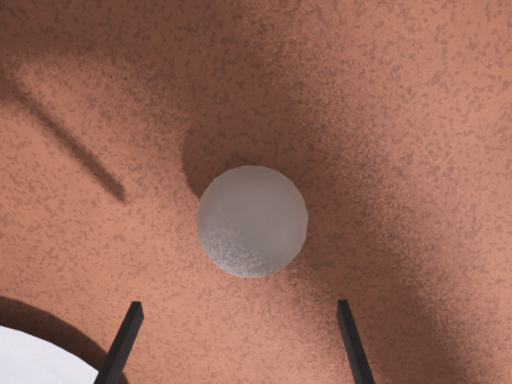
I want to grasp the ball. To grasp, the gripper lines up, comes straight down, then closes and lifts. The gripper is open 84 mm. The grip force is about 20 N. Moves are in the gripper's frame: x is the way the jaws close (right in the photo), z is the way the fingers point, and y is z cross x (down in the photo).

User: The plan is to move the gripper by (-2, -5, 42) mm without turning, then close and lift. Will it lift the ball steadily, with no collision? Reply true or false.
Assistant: false

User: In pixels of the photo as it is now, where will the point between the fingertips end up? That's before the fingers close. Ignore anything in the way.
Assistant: (239, 244)

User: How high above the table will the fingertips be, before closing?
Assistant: 11 mm

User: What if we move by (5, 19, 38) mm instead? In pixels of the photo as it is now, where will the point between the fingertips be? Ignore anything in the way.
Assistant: (253, 284)

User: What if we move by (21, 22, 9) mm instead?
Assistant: (286, 329)
